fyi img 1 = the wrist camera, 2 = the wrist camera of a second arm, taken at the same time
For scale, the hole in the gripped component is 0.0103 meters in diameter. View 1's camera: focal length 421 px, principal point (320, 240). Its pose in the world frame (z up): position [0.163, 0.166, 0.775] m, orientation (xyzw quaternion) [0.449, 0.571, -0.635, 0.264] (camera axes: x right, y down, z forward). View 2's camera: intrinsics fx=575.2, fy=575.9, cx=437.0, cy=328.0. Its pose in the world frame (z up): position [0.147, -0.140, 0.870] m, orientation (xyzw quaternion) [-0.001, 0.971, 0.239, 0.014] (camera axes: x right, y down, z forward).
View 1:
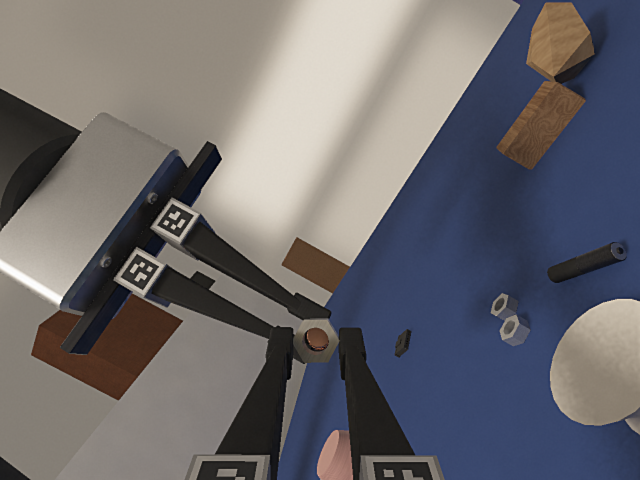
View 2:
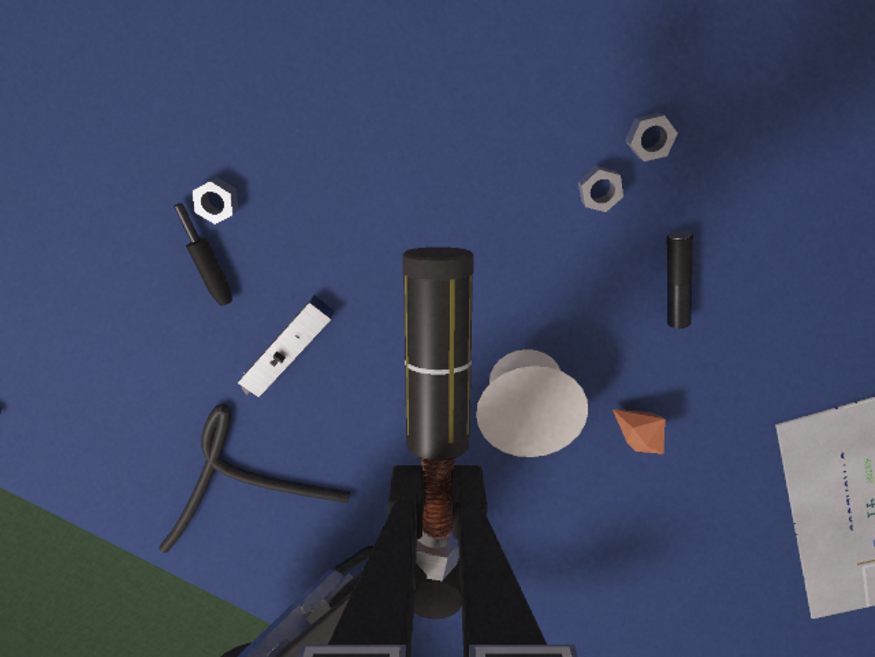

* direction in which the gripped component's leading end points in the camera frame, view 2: [0.20, -0.93, -0.30]
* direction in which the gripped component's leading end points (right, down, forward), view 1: [0.07, 0.12, 0.99]
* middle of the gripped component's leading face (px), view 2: (432, 536)
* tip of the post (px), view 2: (437, 528)
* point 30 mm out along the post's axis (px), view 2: (437, 611)

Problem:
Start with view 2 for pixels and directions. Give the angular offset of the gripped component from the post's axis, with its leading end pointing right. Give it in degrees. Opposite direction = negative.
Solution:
+11

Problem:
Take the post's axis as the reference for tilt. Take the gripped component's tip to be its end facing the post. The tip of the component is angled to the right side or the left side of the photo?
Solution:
It is angled to the right side.
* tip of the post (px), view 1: (318, 335)
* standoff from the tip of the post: 3 mm
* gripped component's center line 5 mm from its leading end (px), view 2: (429, 549)
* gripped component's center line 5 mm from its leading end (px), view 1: (316, 340)
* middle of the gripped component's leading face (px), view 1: (317, 338)
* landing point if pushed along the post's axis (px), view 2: (432, 528)
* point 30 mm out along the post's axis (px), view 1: (319, 328)
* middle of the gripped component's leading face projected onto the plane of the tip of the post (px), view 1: (317, 339)
